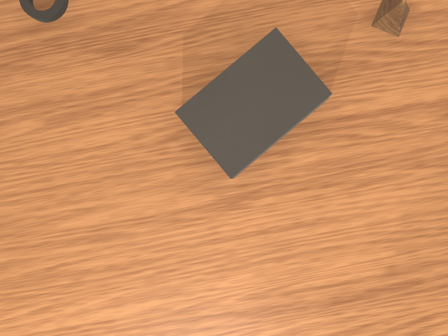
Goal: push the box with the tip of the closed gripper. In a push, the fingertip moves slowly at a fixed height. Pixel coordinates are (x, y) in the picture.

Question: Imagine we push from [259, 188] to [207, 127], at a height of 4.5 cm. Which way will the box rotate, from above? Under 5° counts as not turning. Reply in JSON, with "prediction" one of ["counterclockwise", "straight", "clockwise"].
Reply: {"prediction": "clockwise"}
